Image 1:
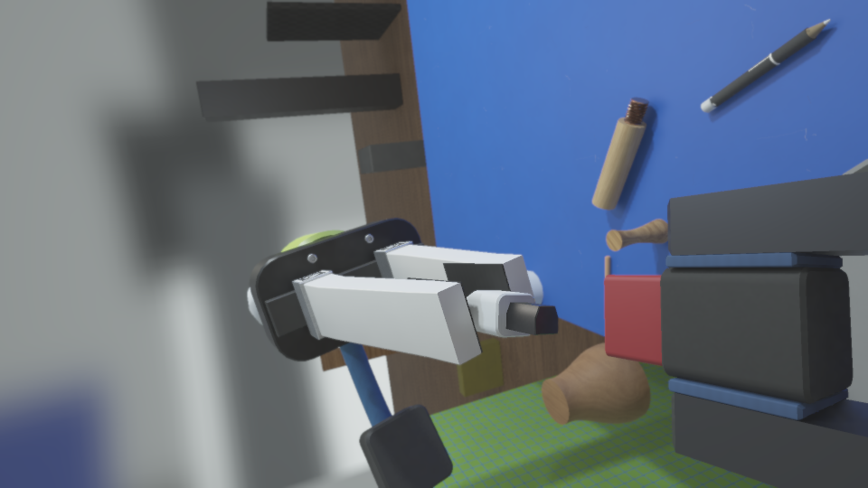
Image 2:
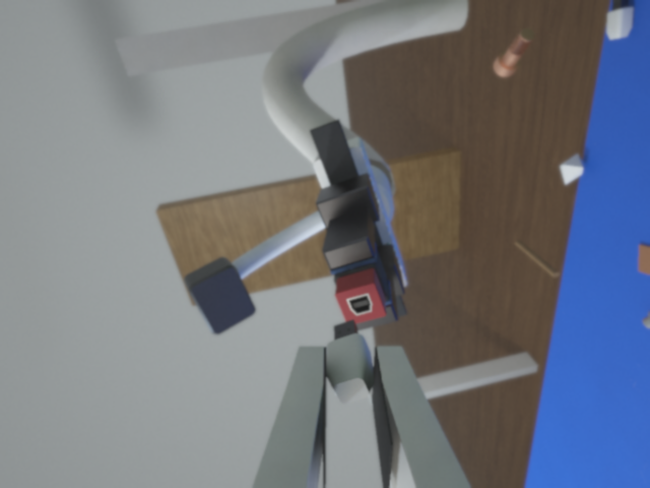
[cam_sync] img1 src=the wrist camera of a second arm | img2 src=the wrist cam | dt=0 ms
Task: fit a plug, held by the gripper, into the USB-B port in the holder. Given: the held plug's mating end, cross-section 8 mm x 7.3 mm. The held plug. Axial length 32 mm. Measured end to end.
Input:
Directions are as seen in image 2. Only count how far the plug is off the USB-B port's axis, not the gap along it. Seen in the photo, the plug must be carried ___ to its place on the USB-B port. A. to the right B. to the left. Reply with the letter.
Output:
A
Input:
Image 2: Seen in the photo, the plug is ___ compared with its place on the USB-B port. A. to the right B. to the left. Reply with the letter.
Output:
B
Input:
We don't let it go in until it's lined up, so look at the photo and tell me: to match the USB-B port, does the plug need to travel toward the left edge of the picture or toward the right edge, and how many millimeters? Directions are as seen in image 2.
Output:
Toward the right edge, 4.9 mm
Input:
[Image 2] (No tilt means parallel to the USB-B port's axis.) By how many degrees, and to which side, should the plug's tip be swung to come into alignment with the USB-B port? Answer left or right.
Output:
5 degrees, right
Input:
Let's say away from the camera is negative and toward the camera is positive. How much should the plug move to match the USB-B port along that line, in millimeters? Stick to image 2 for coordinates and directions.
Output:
-1.5 mm
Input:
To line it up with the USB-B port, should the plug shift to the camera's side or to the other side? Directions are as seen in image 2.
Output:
the other side
